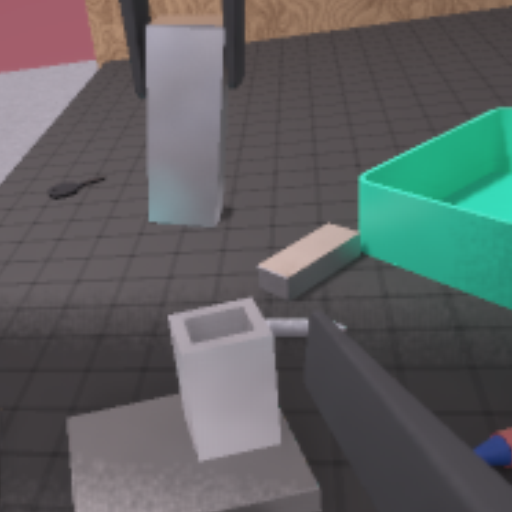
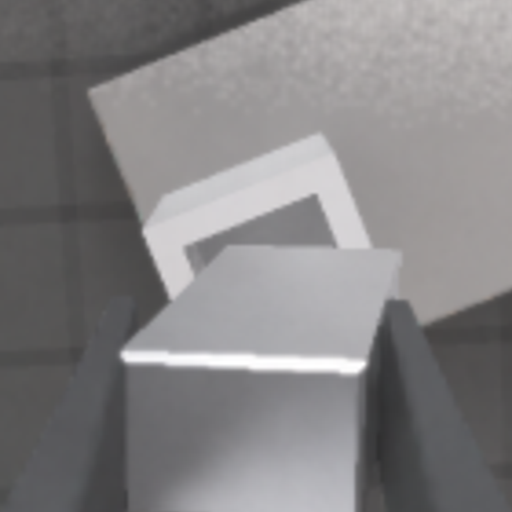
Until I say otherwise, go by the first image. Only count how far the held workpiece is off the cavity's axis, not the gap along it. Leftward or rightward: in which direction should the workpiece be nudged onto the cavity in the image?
Rightward
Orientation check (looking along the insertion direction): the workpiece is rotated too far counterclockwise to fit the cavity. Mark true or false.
False
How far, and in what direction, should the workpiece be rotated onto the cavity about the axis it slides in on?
23 degrees counterclockwise
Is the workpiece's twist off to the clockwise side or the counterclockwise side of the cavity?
clockwise
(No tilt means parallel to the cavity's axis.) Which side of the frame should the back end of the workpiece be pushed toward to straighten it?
Left
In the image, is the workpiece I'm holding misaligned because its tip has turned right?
No
